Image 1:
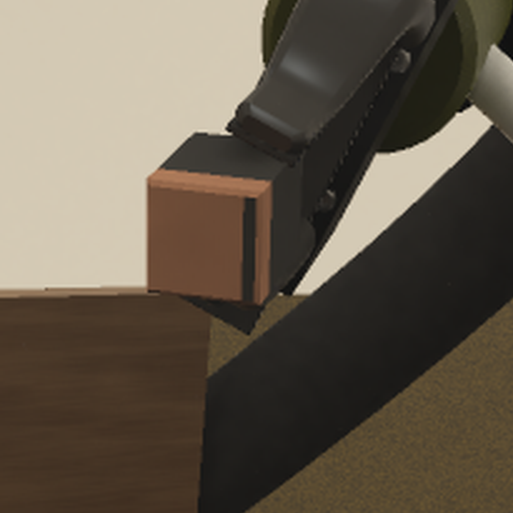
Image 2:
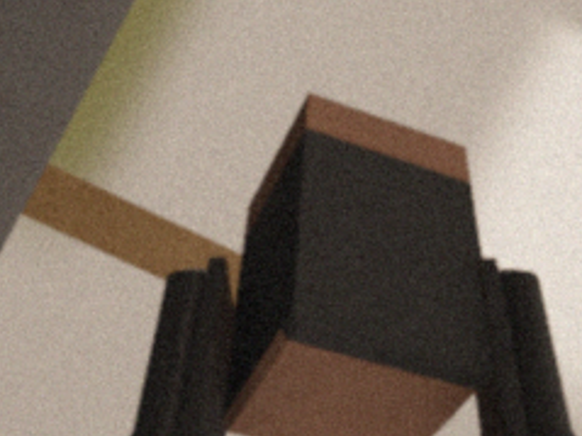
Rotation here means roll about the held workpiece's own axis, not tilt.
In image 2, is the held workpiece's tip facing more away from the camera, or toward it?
Away
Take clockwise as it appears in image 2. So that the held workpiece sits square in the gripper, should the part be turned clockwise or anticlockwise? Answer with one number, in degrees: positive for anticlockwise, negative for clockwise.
+24.2
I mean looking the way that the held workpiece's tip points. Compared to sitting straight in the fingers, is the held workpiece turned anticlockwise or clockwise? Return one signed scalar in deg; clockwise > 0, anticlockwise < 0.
+24.2
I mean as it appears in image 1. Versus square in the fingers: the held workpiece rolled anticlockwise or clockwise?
Anticlockwise
